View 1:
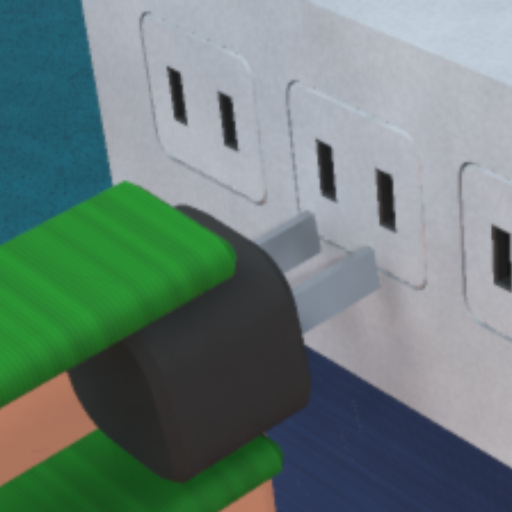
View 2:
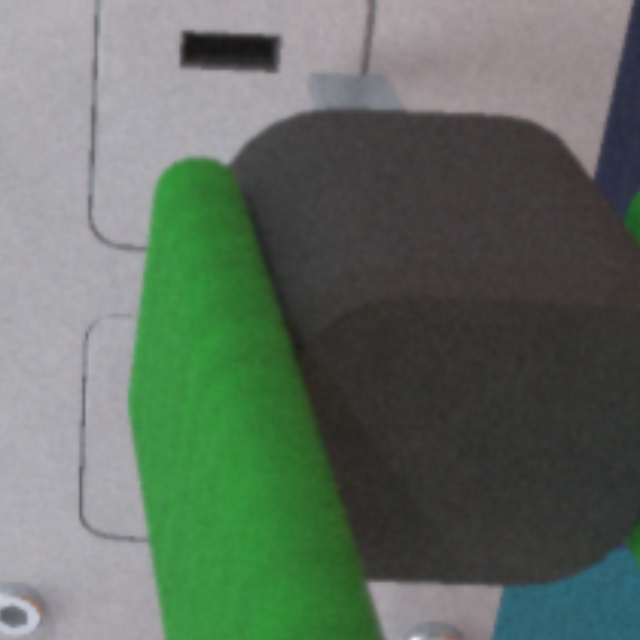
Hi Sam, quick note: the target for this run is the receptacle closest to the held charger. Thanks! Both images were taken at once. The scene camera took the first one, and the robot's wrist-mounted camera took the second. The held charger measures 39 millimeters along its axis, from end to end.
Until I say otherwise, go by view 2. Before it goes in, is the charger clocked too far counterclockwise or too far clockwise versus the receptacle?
clockwise
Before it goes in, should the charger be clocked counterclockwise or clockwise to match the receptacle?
counterclockwise
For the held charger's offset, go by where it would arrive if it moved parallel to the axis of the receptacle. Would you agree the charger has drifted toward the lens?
No
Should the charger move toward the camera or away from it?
toward
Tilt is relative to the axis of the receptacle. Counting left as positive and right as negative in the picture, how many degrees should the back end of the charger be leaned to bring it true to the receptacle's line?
8°
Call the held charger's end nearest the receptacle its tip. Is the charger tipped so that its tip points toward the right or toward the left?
Its tip points toward the left.
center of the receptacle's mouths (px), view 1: [355, 185]
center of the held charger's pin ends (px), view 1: [345, 247]
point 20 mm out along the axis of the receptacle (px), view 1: [231, 233]
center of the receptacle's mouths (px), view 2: [224, 118]
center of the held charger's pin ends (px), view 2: [332, 146]
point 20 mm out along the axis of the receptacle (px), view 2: [228, 244]
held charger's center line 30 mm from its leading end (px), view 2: [430, 363]
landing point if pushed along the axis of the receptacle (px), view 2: [331, 137]
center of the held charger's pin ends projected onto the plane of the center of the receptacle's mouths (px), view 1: [354, 243]
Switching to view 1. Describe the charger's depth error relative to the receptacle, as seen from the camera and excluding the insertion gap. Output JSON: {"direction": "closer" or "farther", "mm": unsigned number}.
{"direction": "farther", "mm": 5.9}
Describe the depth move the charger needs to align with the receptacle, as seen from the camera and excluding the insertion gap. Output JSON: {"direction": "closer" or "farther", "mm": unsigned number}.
{"direction": "closer", "mm": 5.9}
